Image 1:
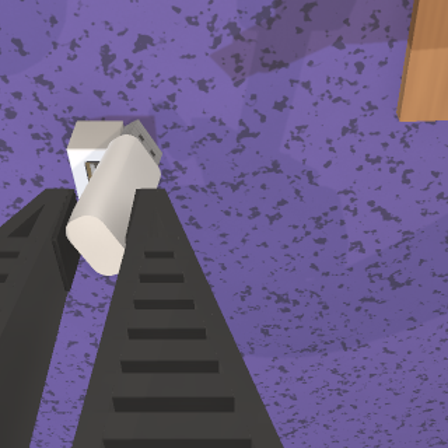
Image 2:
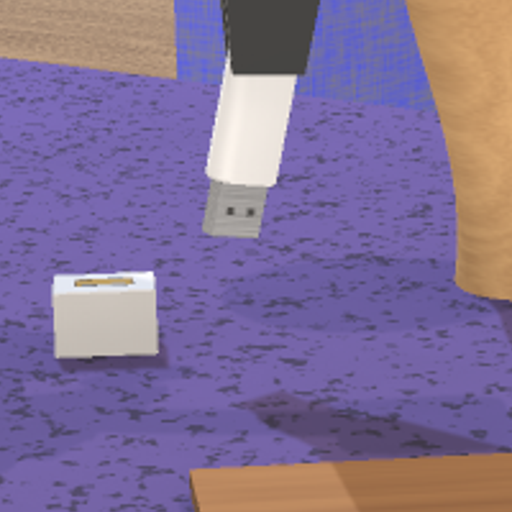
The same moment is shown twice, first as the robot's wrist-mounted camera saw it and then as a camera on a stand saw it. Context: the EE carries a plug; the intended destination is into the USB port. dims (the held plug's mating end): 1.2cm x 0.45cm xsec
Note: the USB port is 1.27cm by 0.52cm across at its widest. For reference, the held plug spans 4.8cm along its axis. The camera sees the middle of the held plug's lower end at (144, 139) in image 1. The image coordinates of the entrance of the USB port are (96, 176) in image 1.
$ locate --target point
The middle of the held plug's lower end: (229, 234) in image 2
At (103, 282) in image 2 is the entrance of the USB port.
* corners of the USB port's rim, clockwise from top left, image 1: (85, 162), (101, 162), (107, 191), (91, 191)
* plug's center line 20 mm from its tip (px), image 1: (128, 176)
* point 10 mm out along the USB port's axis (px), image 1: (90, 198)
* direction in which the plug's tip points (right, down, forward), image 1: [0.04, -0.44, 0.90]
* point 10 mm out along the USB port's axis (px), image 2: (101, 239)
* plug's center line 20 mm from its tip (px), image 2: (247, 144)
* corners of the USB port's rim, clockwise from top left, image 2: (75, 280), (131, 278), (132, 284), (75, 286)
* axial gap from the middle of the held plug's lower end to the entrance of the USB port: 14.9 mm
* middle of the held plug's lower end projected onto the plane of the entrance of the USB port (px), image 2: (232, 301)
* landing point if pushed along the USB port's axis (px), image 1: (150, 107)
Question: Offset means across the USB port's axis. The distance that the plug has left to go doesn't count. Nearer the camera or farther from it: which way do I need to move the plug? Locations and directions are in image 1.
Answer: Farther from it.
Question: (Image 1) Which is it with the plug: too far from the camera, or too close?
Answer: Too close to the camera, 32.3 mm.
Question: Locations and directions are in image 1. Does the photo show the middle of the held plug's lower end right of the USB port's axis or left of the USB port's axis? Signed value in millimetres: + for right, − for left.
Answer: 10.8
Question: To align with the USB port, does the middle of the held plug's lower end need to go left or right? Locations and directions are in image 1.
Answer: left
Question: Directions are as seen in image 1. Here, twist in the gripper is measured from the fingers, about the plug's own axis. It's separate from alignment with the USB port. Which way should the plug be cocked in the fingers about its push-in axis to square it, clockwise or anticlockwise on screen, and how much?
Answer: clockwise, 30.3°
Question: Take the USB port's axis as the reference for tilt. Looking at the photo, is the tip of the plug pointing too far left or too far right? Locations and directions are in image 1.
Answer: It's pointing too far right.
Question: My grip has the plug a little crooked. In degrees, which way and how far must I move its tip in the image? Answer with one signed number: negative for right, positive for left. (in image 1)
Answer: 6.2°
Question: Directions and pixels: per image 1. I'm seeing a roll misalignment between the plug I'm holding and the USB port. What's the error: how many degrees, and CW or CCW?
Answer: 30.6° CCW
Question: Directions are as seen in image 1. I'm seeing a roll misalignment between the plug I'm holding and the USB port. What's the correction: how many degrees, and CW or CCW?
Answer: 30.6° CW
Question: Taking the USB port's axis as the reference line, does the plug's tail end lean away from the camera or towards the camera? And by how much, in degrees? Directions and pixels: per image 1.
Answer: 11.3° towards
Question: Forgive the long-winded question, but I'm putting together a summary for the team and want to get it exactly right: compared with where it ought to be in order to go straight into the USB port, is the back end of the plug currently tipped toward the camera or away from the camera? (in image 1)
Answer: Toward
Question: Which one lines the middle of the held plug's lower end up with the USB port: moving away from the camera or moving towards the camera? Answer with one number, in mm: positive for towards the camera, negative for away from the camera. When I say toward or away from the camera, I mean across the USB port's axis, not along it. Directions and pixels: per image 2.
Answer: -19.6
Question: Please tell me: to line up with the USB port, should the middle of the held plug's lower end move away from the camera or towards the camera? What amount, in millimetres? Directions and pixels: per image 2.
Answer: 19.6 mm away
